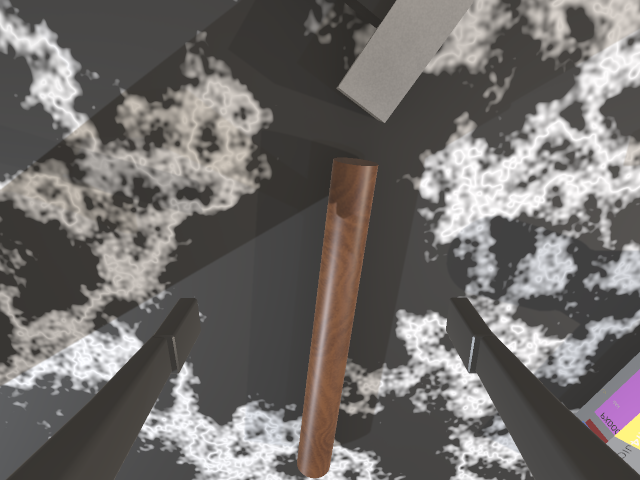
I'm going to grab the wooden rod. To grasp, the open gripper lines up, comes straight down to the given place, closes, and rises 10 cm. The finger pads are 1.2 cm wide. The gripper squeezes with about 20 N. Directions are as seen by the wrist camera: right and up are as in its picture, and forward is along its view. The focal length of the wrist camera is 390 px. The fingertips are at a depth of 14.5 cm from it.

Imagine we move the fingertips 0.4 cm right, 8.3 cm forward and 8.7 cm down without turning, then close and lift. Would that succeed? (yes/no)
yes
